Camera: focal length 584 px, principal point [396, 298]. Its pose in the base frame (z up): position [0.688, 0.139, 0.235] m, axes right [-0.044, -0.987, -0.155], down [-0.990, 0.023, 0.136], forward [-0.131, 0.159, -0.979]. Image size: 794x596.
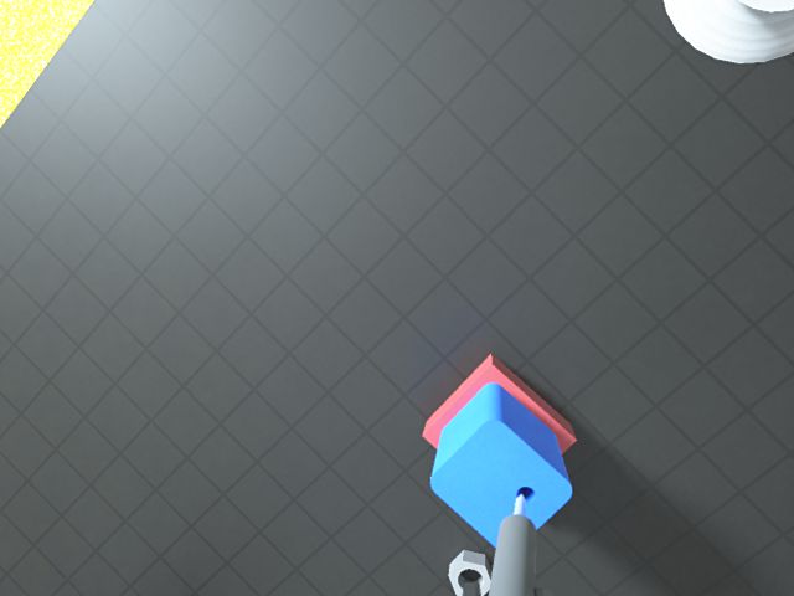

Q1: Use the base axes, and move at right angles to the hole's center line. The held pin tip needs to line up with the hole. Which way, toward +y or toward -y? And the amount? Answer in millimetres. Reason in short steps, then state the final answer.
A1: Move to the right ≈ 1.3 mm, along [0.10, -0.99, 0.00]
Move further from the camera ≈ 3.8 mm, along [-0.99, -0.10, 0.00]
y: 1.3 × -0.99 + 3.8 × -0.1 = -1.7 mm
Answer: -y, 1.7 mm

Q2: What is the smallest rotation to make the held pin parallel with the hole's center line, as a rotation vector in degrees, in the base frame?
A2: [6, -1, 0]

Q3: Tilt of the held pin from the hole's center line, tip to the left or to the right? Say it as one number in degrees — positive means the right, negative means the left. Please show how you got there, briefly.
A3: Tip at [521, 494]
30 mm back along its center line: [516, 548]
If it were straight, that would be at [528, 551]
The difference has a component of 11.6 px to the left
At about 4.07 px/mm, that's 11.6 / 4.07 = 2.9 mm
Its back end leans asin(2.9 / 30) = 6° that way, so its tip points to the right
Answer: 6

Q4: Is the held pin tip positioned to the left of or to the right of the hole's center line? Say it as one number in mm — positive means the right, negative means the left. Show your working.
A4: Tip at [521, 494], hole at [526, 495]
Gap along the axis ≈ 7.3 mm
Pushed straight in, it lands at [520, 484]
Its miss has a component of 4.2 px to the left
Scale that way ≈ 3.26 px/mm
Offset = 4.2 / 3.26 = 1.3 mm
Answer: -1.3

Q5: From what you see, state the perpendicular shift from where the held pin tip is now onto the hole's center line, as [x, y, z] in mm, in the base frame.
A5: [-3.6, -1.7, 0.0]

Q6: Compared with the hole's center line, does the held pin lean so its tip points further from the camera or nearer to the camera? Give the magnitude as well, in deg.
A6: further, 1°

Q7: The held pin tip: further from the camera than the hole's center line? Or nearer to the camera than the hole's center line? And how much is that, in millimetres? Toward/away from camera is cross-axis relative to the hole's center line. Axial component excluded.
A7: nearer, 3.8 mm

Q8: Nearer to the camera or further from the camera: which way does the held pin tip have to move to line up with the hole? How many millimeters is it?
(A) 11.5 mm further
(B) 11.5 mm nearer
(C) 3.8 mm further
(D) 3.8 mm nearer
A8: C

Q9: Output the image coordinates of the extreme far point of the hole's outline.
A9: [527, 503]

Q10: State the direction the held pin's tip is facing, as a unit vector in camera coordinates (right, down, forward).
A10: [0.25, -0.13, 0.96]
